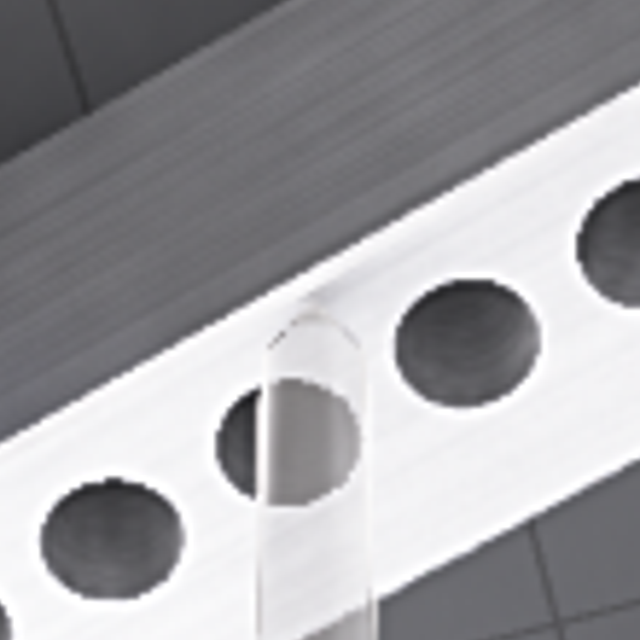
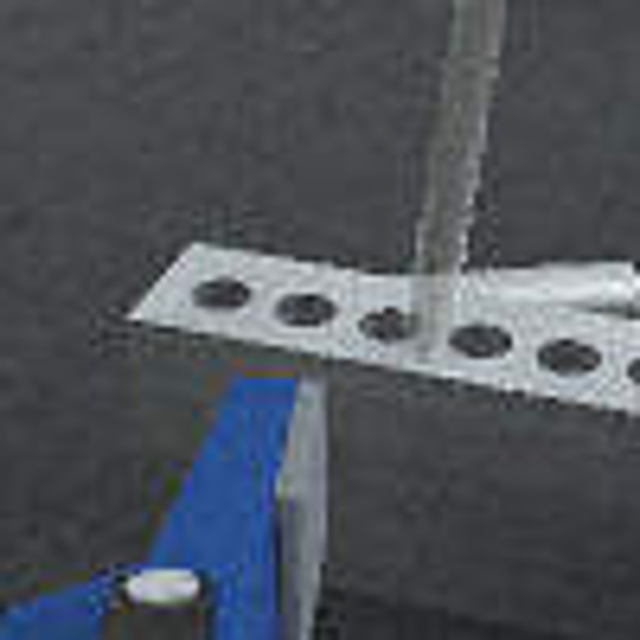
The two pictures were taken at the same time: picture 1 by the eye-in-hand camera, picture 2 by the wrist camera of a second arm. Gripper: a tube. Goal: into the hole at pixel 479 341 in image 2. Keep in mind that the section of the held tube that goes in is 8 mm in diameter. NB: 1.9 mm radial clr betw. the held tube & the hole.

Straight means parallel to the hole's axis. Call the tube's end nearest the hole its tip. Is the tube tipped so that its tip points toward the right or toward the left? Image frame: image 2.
Its tip points toward the left.

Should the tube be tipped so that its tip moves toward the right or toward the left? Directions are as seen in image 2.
Its tip should move toward the right.

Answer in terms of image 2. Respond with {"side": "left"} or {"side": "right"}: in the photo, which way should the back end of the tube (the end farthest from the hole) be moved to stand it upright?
{"side": "left"}

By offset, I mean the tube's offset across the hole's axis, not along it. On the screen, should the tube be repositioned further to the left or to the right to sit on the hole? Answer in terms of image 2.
It should be repositioned further to the right.

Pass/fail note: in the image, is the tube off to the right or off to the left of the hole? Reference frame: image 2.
Off to the left

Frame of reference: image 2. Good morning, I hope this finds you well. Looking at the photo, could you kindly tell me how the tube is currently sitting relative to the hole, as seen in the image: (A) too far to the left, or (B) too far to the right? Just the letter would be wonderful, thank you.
A

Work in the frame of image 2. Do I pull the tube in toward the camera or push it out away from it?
Push it out away from the camera, 6.8 mm.

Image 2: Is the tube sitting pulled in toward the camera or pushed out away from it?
Pulled in toward the camera, 6.8 mm.

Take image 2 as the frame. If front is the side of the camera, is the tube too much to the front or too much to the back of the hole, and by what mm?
Too much to the front, 6.8 mm.
